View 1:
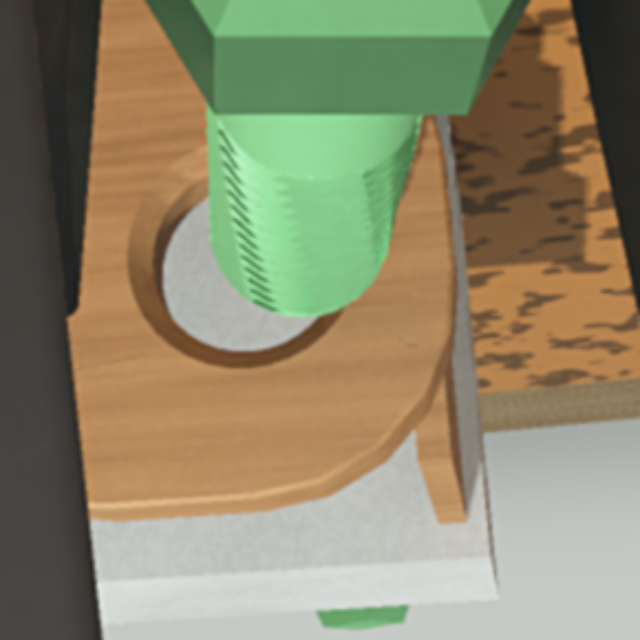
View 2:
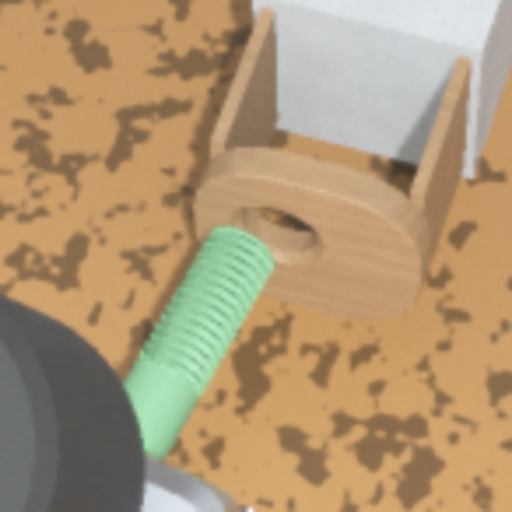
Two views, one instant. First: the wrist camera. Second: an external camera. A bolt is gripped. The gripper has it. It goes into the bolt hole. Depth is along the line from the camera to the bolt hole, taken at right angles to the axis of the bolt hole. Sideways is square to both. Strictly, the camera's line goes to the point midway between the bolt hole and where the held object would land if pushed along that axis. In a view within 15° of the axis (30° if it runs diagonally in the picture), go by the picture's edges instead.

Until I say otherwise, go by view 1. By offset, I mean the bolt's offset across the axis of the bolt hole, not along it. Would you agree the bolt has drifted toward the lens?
Yes
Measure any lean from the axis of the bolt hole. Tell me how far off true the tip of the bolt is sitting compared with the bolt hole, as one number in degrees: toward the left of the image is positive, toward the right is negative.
8°
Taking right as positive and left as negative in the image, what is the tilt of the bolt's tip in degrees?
-8°
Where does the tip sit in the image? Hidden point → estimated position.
[299, 232]
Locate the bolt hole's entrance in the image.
[243, 250]
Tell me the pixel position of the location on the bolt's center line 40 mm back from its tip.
[319, 59]
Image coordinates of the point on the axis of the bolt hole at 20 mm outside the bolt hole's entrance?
[209, 182]
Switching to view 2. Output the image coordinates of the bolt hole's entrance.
[276, 235]
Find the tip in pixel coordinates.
[243, 247]
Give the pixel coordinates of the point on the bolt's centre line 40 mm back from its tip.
[158, 395]
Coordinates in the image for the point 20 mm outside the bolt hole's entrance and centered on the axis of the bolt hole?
[247, 312]
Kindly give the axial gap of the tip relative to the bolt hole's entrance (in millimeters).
5.1 mm
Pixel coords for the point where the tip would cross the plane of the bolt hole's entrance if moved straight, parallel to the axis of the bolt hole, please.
[251, 228]
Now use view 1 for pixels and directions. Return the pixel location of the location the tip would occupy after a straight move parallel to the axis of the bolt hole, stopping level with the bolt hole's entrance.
[306, 248]
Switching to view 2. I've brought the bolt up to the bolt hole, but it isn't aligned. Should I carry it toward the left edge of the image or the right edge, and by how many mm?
The right edge, 5.6 mm
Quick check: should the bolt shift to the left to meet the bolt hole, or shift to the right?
It should shift to the right.
